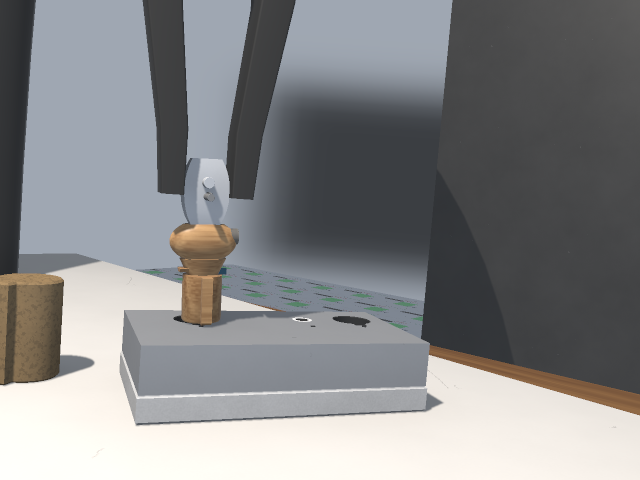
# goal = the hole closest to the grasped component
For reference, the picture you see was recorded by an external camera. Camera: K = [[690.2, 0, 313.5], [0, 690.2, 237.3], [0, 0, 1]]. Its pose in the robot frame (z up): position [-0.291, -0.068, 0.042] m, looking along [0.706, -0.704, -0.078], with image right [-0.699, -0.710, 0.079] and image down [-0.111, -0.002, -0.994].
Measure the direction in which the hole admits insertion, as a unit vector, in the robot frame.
[0.00, 0.00, -1.00]

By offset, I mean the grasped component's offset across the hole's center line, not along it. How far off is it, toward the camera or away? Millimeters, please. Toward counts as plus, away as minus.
+5 mm

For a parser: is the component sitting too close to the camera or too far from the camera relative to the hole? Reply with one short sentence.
It is too close to the camera.

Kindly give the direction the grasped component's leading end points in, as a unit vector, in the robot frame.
[0.00, -0.04, -1.00]

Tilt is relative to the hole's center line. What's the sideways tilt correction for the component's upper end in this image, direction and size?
Right, 2°

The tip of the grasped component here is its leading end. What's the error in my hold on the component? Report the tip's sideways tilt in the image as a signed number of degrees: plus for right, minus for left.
2°

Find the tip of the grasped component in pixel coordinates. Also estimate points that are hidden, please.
[200, 319]

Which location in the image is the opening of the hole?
[194, 319]

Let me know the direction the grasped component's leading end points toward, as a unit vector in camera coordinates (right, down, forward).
[-0.05, 0.99, 0.10]

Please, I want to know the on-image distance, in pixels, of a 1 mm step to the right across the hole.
2.4

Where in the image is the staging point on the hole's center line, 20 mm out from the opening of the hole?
[197, 272]

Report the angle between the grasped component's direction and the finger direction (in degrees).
2°

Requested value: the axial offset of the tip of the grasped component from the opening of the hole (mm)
1 mm

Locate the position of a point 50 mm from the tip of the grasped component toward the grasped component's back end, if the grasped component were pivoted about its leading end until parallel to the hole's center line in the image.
[209, 199]

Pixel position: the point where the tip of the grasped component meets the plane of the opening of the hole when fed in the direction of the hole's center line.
[200, 321]

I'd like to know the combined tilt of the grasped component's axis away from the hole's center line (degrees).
2°
